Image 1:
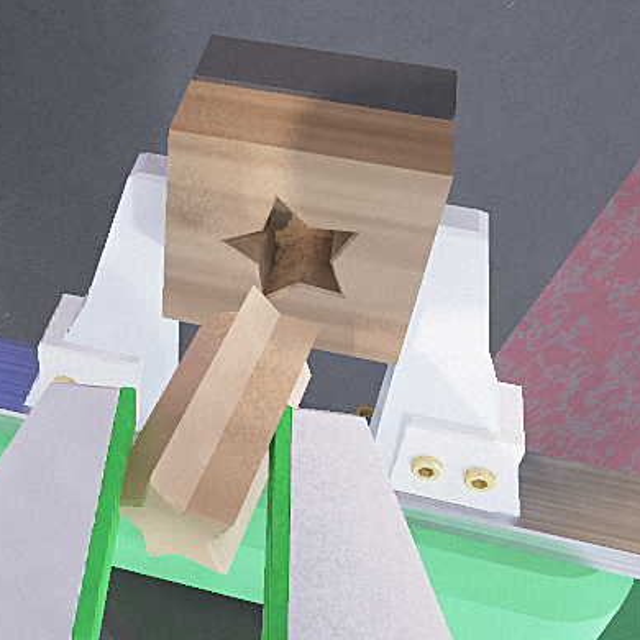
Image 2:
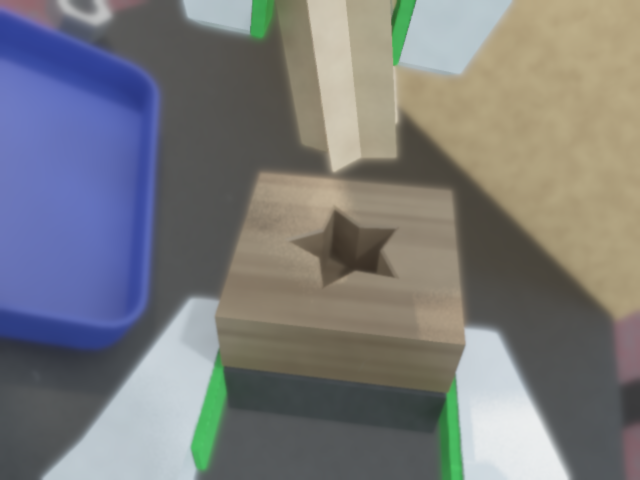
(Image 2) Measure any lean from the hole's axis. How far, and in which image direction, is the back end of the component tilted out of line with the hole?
10° to the left
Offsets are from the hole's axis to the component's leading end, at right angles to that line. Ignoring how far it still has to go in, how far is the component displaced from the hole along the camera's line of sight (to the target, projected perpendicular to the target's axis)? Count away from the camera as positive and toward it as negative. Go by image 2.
+2.4 mm
